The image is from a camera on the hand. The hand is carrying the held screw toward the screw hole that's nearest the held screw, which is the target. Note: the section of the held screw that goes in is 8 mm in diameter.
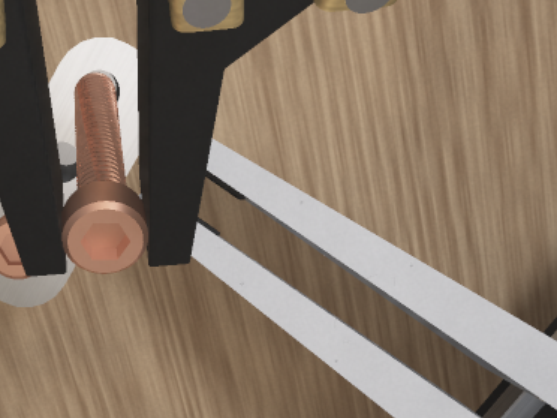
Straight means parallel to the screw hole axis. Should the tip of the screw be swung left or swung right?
It should be swung right.
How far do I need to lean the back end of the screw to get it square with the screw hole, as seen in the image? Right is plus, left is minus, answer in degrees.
-2°
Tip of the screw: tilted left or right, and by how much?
Left by 2°
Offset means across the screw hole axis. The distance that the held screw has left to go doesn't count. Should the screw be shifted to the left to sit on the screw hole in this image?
No
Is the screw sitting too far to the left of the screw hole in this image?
Yes
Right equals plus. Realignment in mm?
1 mm
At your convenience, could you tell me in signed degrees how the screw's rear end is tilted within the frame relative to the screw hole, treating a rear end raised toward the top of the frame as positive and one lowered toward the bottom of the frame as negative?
-22°
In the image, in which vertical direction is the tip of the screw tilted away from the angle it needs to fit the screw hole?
Up
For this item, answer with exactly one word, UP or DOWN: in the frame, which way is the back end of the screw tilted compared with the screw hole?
DOWN
